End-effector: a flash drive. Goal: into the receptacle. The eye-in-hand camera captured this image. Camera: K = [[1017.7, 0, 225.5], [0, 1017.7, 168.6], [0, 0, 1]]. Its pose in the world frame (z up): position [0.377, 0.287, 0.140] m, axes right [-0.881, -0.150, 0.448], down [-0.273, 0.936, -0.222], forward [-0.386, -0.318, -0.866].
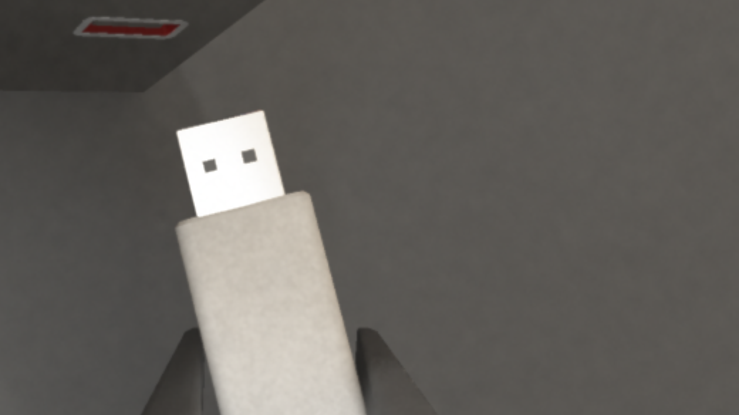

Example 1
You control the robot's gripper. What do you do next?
Tilt the flash drive's back end 7.0 degrees to the left and 3.2 degrees toward the viewer, pivoting on its tip. Turn it 26.6 degrees clockwise, as seen from its back end. Shift the flash drive 10 mm to the left and 6 mm toward the viewer. Then guide it straight in.
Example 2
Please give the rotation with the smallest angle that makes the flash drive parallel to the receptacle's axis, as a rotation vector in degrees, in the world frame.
[0, 0, -8]
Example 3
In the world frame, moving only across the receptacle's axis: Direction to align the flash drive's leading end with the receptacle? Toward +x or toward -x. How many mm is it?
+x, 11 mm
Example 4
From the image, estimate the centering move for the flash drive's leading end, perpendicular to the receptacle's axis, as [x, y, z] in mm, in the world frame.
[10.9, 3.5, 0.7]
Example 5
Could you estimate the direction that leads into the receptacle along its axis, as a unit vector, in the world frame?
[0.30, -0.95, 0.00]
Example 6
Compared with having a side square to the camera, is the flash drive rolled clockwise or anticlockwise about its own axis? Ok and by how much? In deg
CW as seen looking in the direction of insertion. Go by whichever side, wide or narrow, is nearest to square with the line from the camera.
Clockwise, 2.9 degrees
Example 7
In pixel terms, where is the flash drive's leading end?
(218, 122)
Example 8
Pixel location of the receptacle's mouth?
(131, 28)
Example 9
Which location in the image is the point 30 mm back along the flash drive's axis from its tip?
(274, 342)
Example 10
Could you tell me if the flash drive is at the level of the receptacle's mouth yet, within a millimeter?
No
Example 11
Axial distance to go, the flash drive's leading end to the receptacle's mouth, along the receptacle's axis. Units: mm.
13 mm
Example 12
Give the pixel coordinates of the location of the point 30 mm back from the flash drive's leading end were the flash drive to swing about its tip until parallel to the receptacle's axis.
(247, 348)
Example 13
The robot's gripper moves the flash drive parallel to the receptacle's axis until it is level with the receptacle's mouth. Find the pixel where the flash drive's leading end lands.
(207, 33)
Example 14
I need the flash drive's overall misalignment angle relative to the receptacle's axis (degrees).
7.7 degrees
